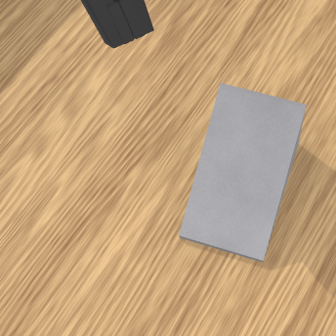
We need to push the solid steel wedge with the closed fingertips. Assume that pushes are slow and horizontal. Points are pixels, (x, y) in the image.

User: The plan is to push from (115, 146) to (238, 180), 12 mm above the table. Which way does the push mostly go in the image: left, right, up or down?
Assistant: right

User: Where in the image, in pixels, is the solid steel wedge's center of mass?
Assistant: (247, 160)

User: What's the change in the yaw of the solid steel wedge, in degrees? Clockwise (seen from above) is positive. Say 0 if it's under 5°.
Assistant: -36
